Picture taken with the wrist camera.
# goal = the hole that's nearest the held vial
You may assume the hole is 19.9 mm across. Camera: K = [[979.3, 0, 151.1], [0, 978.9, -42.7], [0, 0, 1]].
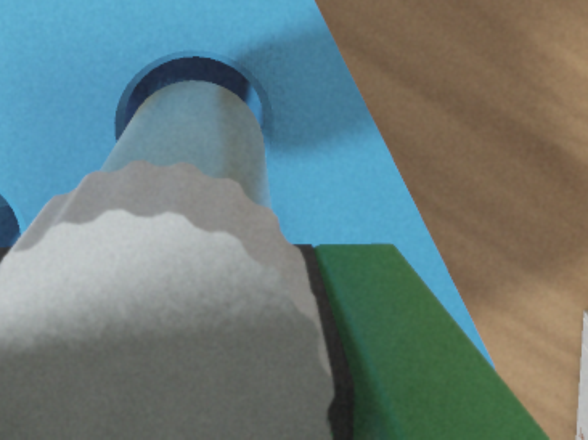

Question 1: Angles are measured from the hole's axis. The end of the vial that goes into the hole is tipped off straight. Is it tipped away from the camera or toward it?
away
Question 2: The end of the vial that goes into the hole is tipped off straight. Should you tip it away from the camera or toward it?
toward
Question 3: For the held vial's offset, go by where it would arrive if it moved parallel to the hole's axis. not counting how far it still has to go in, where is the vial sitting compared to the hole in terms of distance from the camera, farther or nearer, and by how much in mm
nearer, 1.8 mm
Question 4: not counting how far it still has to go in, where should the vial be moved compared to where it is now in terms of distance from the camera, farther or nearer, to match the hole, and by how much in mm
farther, 1.8 mm
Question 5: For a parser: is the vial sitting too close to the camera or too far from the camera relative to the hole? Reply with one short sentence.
It is too close to the camera.
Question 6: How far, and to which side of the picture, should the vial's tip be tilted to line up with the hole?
4° to the left
